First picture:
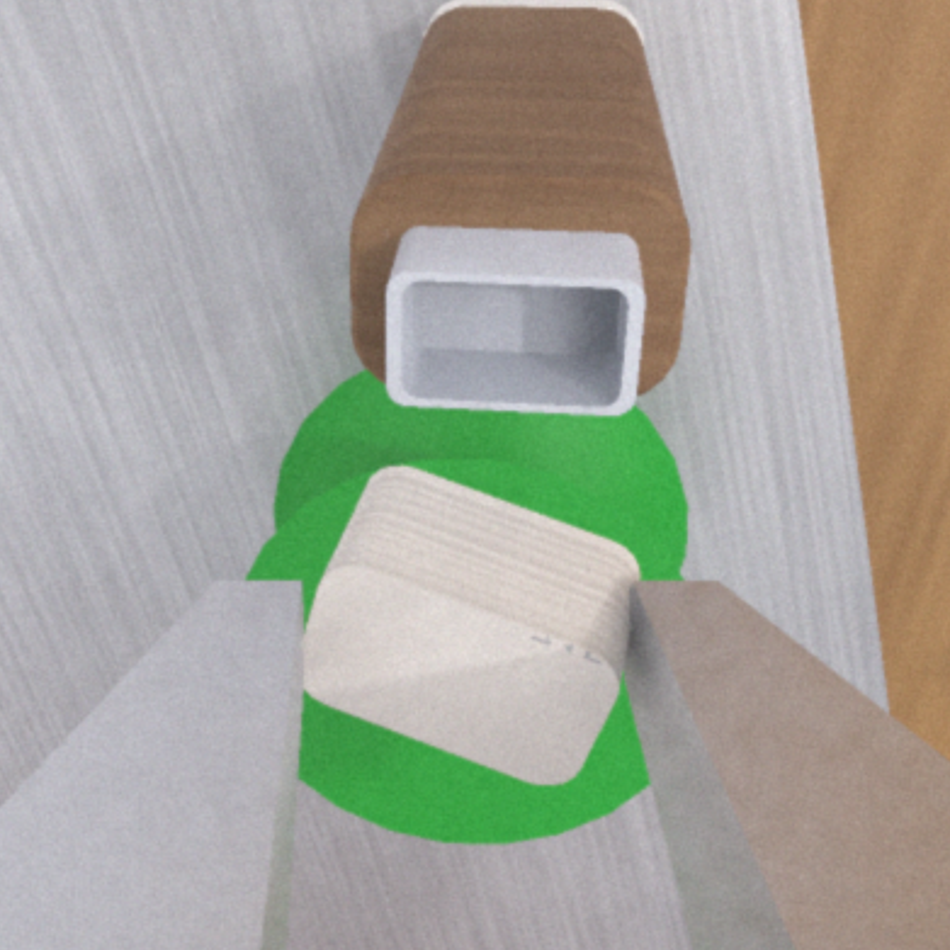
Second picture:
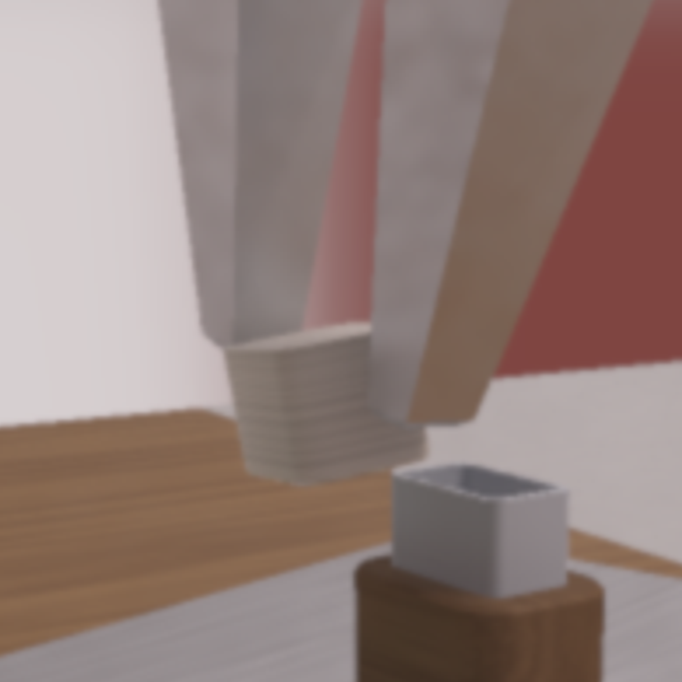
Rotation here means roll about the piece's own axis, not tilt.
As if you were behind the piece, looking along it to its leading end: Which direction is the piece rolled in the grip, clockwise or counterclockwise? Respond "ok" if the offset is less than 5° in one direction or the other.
clockwise

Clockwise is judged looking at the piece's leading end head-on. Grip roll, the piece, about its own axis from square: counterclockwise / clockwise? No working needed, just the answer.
counterclockwise

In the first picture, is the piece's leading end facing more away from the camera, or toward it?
away

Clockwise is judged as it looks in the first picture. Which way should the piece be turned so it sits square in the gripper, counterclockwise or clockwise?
counterclockwise

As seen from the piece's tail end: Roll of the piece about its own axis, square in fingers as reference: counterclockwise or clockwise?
clockwise
